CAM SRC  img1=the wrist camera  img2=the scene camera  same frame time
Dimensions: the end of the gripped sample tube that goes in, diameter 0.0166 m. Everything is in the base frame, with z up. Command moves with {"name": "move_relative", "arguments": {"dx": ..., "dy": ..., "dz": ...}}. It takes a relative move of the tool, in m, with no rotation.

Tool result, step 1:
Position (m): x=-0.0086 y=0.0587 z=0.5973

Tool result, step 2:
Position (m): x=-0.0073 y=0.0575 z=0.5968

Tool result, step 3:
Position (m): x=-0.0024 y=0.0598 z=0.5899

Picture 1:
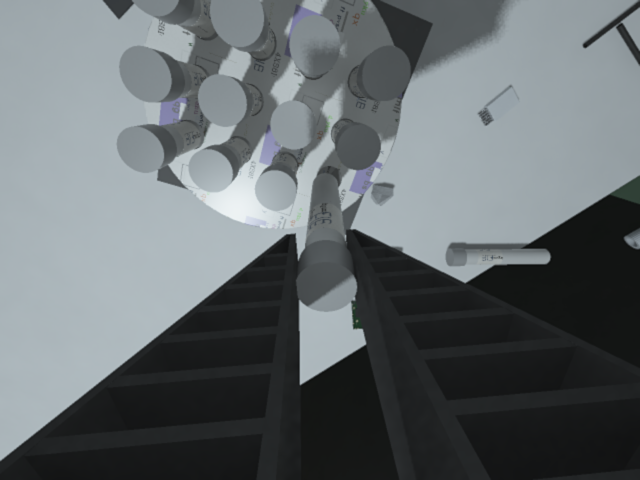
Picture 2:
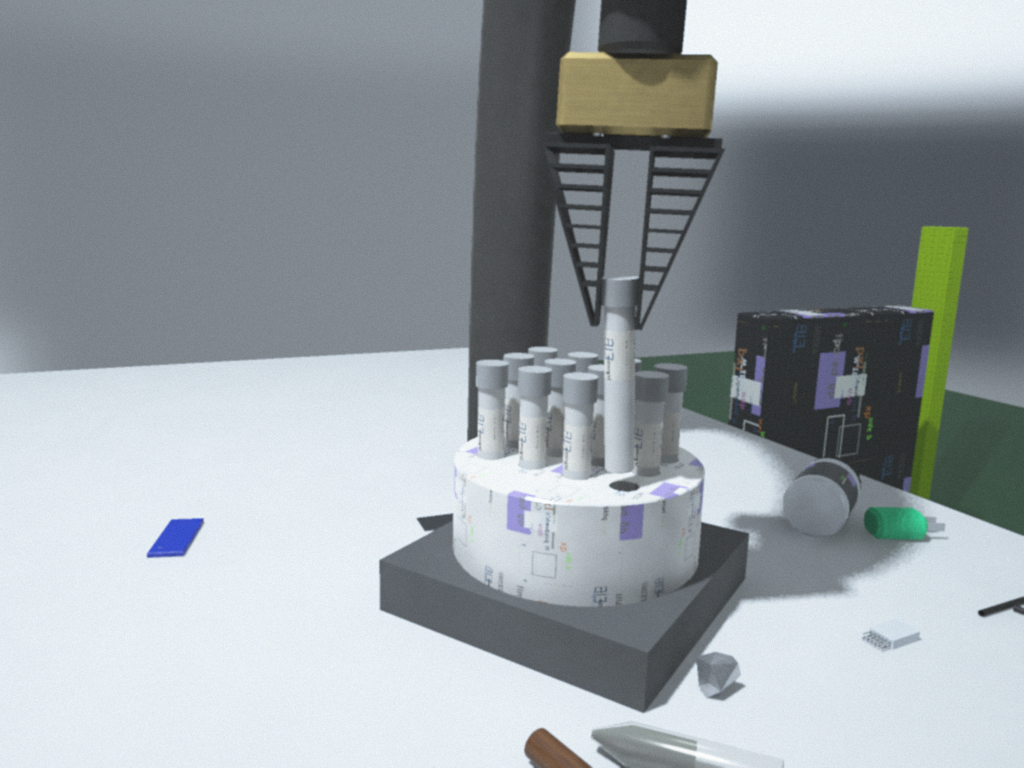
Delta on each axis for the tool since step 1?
x=0.0062 y=0.0011 z=-0.0074

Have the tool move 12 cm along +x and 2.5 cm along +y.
{"name": "move_relative", "arguments": {"dx": 0.1200, "dy": 0.0250, "dz": 0.0000}}
